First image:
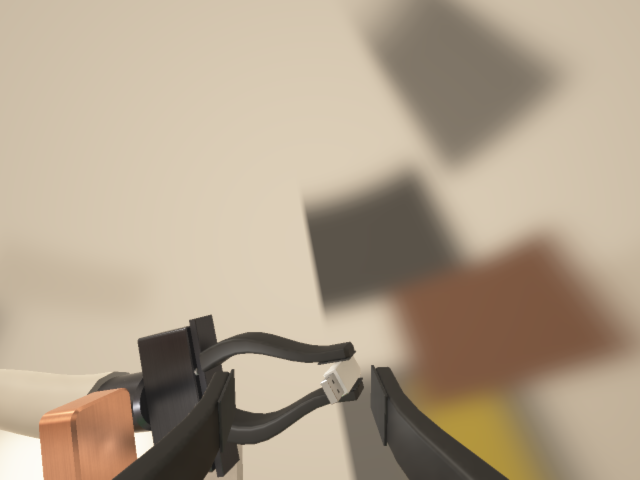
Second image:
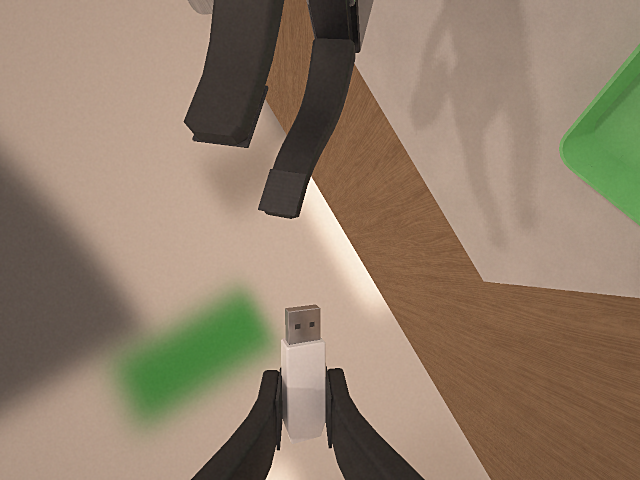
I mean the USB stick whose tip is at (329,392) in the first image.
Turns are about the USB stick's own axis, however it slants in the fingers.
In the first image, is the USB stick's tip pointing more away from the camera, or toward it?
toward

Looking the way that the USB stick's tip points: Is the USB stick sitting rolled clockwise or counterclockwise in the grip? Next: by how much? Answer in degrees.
18° clockwise

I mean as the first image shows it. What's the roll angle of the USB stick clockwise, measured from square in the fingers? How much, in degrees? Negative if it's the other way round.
-18
